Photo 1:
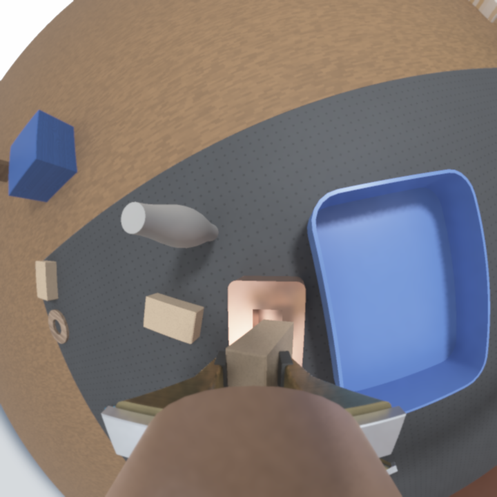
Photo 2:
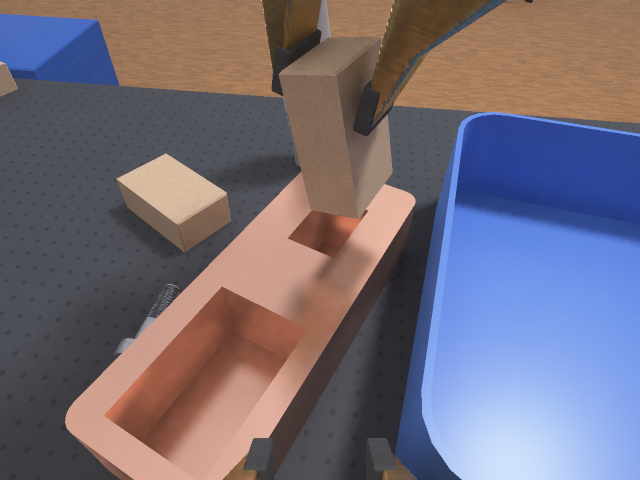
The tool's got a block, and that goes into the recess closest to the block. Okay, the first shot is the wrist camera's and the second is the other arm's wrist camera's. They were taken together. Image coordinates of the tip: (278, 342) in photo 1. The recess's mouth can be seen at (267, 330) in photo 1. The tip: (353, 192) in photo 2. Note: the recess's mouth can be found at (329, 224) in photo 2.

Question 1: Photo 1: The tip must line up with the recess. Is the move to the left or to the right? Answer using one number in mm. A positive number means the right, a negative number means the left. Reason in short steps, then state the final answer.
Tip at (278, 342), recess at (267, 330)
Gap along the axis ≈ 21.7 mm
Pushed straight in, it lands at (280, 331)
Its miss has a component of 12.9 px to the right
Scale that way ≈ 1.35 px/mm
Offset = 12.9 / 1.35 = 9.6 mm
=> -9.6
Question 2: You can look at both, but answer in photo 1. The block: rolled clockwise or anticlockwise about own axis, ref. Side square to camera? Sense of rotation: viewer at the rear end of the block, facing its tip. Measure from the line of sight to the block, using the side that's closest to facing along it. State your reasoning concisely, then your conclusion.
Across its tip, its midline runs from (265, 340) to (291, 344)
Square to the camera, that would run from (267, 334) to (289, 350)
So it's rolled about 34° anticlockwise
=> Anticlockwise
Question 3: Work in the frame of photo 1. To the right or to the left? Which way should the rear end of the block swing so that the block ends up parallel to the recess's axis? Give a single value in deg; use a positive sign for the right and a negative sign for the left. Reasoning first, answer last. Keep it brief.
Tip at (278, 342)
50 mm back along its center line: (247, 379)
If it were straight, that would be at (270, 382)
The difference has a component of 23.0 px to the left
At about 2.16 px/mm, that's 23.0 / 2.16 = 10.6 mm
Its rear end leans asin(10.6 / 50) = 12° that way, so its tip points to the right
=> 12
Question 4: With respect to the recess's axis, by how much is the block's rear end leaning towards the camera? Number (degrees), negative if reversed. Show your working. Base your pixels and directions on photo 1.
If it were straight, the block would be seen about 23° from end-on
It's seen about 27° from end-on
Its rear end leans 27 - 23 = 4° further from the camera, so its tip points nearer to the camera
=> -4
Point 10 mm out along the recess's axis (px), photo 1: (265, 335)
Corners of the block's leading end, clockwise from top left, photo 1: (265, 320), (292, 322), (290, 363), (264, 360)
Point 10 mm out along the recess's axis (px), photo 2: (330, 206)
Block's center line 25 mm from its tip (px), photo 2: (343, 133)
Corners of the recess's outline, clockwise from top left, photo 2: (325, 194), (368, 210), (333, 258), (287, 238)
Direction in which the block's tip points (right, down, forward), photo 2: [0.18, 0.76, 0.63]
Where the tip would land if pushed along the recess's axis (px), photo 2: (349, 232)
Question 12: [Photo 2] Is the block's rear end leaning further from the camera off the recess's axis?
Yes
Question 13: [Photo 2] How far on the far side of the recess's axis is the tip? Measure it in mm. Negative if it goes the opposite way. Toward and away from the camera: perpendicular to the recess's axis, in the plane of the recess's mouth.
-4.4
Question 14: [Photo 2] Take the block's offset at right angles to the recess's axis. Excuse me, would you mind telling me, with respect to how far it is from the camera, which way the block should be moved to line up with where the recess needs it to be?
Farther from the camera
